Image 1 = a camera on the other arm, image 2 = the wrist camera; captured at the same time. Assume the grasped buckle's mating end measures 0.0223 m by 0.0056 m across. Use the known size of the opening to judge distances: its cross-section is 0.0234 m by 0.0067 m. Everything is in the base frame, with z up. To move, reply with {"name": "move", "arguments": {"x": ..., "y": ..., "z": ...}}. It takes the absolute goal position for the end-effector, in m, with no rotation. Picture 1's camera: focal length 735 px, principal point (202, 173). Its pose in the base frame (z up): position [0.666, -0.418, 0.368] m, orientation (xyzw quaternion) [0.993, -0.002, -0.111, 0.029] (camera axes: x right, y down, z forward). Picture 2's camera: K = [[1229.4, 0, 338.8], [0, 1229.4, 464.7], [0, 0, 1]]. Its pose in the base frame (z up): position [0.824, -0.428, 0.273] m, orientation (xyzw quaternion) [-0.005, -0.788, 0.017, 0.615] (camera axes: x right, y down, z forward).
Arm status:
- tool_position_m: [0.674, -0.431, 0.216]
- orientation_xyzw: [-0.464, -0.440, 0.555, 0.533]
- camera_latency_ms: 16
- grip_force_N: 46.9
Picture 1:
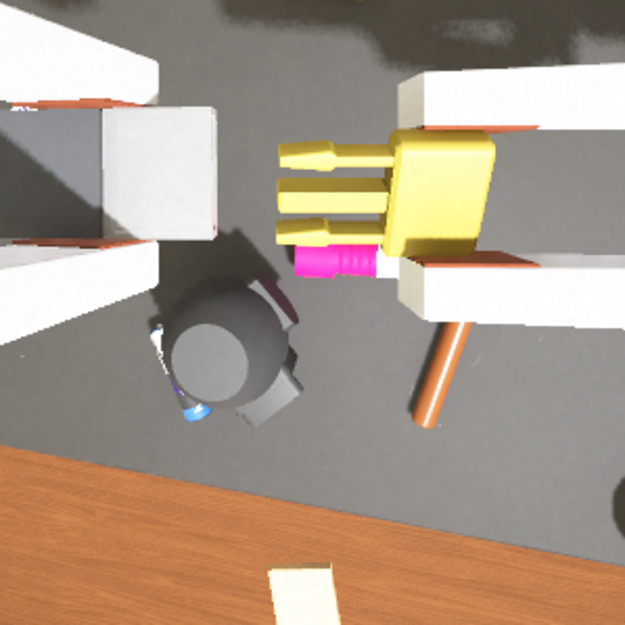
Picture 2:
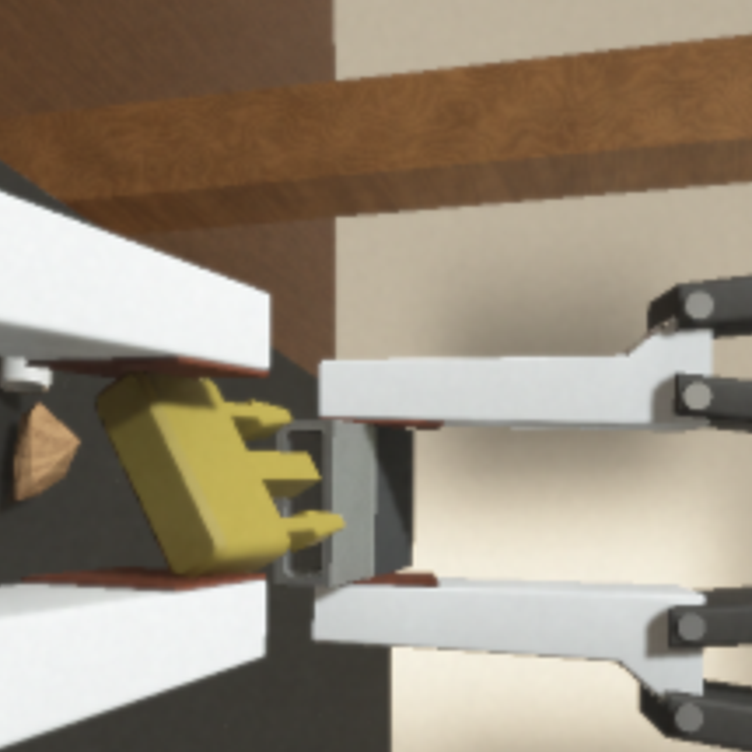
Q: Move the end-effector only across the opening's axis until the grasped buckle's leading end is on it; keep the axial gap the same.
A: {"name": "move", "arguments": {"x": 0.674, "y": -0.427, "z": 0.211}}

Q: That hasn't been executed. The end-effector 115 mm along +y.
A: {"name": "move", "arguments": {"x": 0.674, "y": -0.316, "z": 0.216}}

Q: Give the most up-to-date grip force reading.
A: 46.9 N
